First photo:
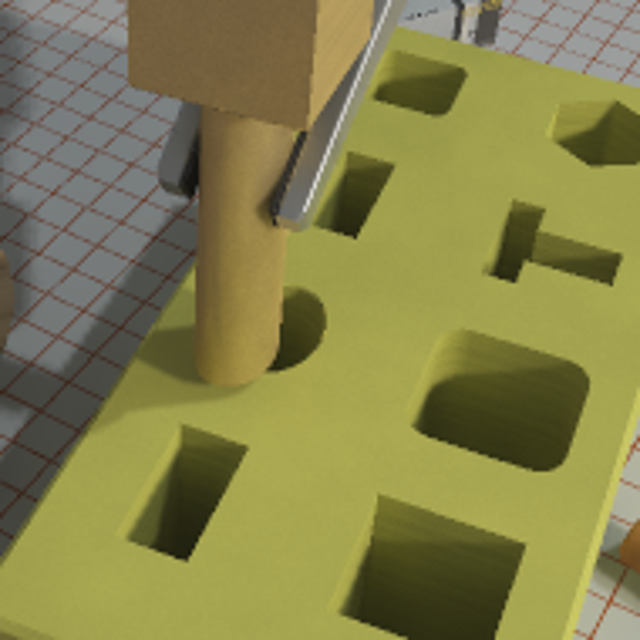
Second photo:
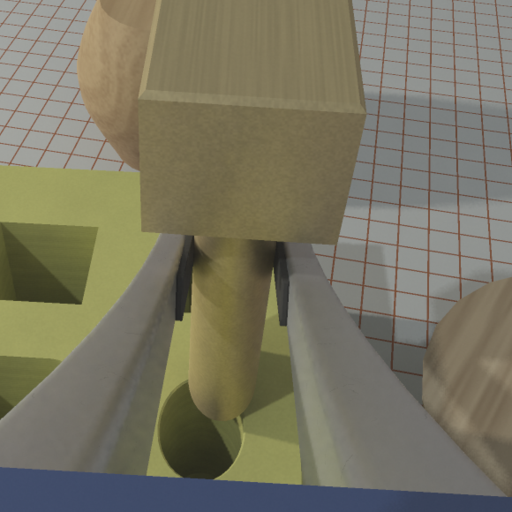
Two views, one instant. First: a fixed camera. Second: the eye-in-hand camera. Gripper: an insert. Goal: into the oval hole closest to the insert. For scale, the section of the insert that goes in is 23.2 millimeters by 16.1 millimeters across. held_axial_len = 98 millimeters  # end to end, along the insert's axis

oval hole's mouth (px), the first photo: x=276, y=326
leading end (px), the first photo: x=236, y=352
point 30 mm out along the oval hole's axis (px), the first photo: x=285, y=216
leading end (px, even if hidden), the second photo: x=221, y=379
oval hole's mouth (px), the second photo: x=201, y=426
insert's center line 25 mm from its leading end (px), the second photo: x=227, y=317
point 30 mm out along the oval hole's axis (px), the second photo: x=203, y=347
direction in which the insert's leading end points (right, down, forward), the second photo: [-0.03, 0.72, 0.70]
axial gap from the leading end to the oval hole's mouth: 1.6 mm
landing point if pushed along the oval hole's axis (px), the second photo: x=221, y=383
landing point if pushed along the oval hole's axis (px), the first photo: x=236, y=358
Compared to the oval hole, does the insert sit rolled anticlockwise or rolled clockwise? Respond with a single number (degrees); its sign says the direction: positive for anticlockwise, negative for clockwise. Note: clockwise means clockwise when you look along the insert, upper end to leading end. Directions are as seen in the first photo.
0
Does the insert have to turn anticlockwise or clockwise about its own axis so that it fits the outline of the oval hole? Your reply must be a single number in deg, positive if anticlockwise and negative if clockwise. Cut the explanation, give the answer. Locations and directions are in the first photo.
0
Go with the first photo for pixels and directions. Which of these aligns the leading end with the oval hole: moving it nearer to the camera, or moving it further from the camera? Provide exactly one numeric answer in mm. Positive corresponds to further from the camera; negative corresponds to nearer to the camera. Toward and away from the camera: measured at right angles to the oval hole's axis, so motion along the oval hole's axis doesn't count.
10.0
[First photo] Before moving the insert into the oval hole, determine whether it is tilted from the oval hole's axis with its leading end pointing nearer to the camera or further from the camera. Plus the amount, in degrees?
3 deg nearer
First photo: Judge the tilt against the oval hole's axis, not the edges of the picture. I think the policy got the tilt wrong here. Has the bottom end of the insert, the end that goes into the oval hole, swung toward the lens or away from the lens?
toward
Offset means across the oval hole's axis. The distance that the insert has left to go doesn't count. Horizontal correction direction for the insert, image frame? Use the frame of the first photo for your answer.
right
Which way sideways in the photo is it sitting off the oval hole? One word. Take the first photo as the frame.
left
